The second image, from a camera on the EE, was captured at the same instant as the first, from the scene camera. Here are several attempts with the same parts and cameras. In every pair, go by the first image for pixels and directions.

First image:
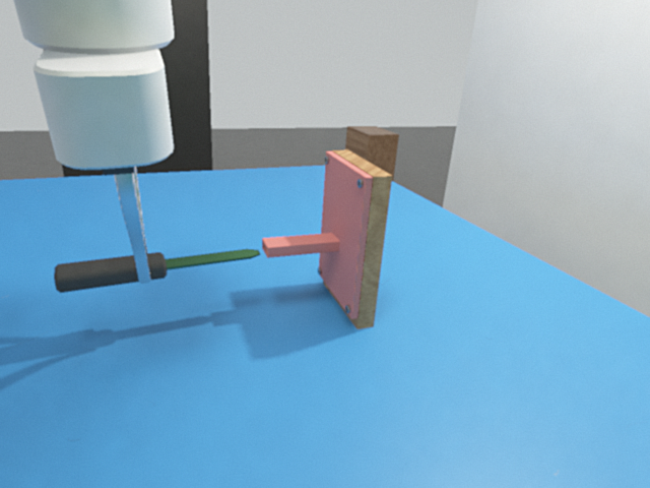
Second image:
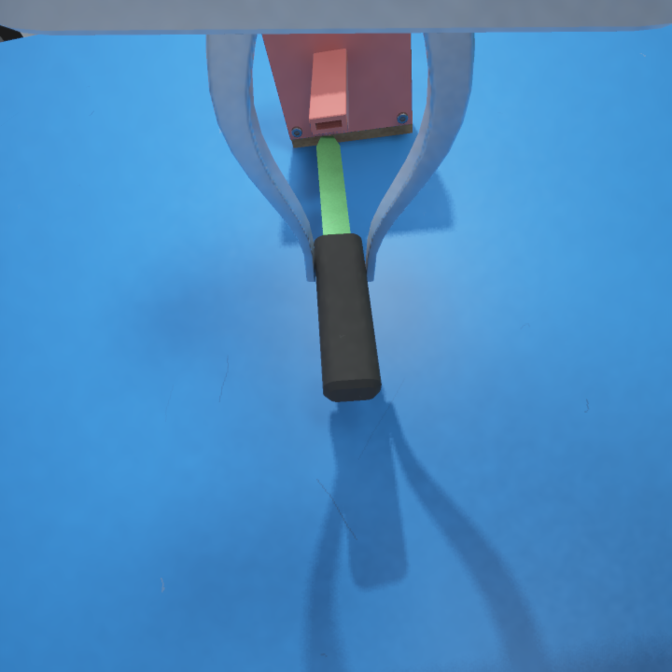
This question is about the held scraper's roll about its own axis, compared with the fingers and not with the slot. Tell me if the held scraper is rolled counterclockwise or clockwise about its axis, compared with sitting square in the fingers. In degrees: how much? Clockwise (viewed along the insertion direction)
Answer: 0°
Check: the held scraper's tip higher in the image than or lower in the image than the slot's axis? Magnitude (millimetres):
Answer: Lower, 2.8 mm
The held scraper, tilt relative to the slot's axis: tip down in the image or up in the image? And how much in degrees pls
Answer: Up, 2°
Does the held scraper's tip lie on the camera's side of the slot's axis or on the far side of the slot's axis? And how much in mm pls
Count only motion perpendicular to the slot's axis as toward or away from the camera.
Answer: Far side, 2.8 mm
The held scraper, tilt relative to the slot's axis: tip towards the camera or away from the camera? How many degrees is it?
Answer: Away, 4°
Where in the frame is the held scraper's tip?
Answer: (259, 252)
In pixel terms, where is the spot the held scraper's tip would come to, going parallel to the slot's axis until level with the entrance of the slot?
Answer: (264, 251)

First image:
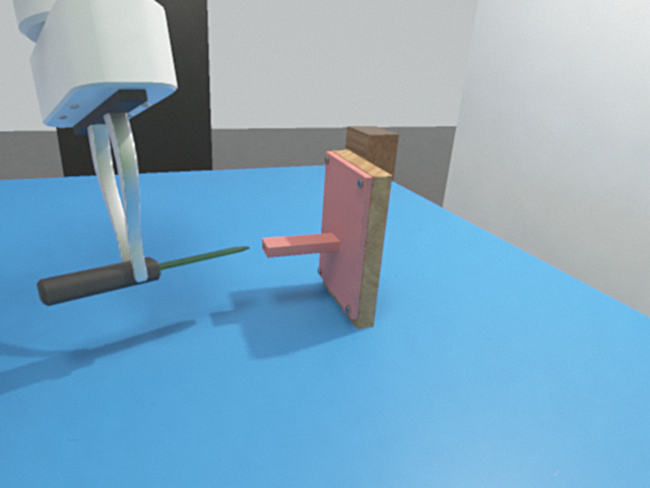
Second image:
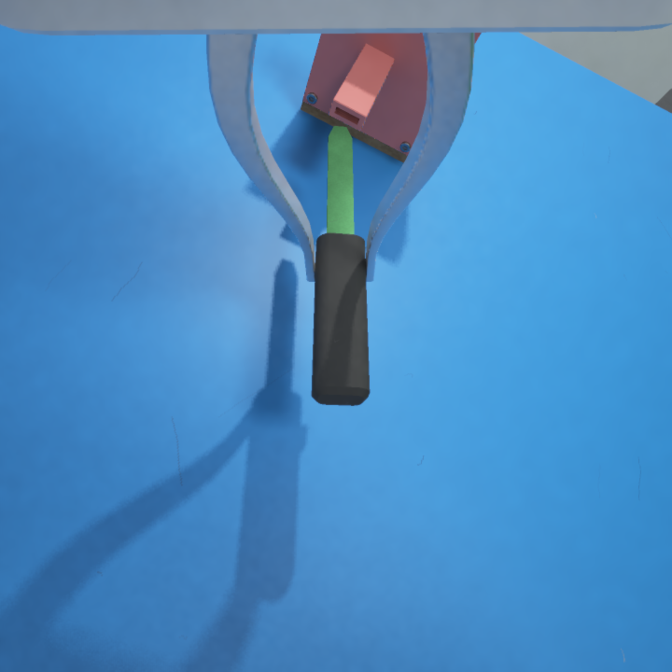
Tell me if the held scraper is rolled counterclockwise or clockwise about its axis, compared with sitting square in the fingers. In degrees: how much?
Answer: Clockwise, 6°
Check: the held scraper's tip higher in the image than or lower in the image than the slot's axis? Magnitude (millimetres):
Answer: Higher, 1.6 mm
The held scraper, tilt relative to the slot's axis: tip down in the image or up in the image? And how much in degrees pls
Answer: Up, 7°
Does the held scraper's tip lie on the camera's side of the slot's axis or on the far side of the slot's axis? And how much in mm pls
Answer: Camera's side, 0.6 mm
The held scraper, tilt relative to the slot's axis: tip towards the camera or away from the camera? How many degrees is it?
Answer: Away, 17°
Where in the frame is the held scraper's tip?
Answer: (247, 247)
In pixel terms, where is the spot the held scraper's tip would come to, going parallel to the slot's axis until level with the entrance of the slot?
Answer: (264, 245)

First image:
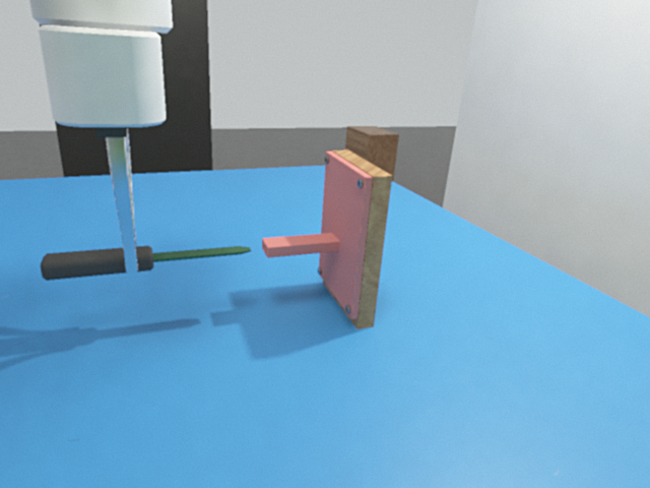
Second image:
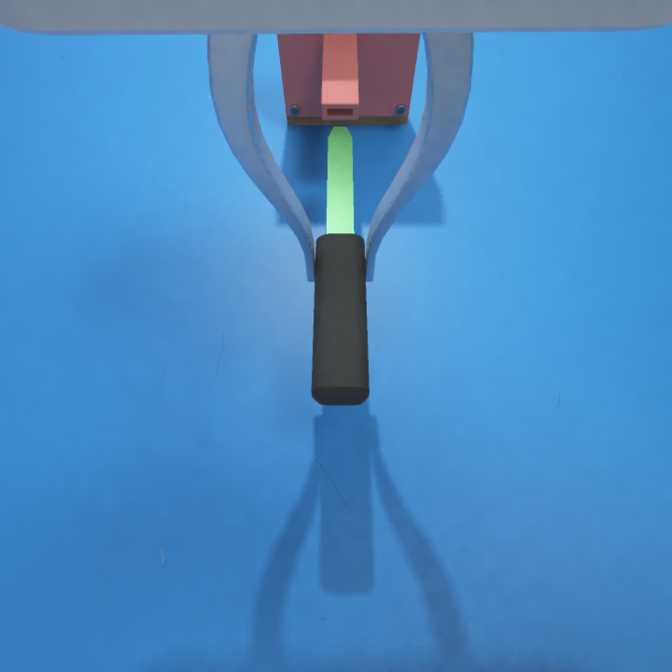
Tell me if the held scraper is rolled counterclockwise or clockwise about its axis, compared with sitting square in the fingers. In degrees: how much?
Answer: 0°
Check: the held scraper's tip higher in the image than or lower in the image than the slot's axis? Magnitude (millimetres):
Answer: 0.0 mm
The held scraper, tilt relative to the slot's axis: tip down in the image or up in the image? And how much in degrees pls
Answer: 0°
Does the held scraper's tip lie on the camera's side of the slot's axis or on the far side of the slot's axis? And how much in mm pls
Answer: 0.0 mm
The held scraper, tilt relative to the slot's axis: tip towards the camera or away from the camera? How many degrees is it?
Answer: 0°
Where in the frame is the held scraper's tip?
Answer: (250, 249)
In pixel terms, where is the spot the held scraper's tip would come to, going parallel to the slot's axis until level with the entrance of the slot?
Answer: (264, 248)
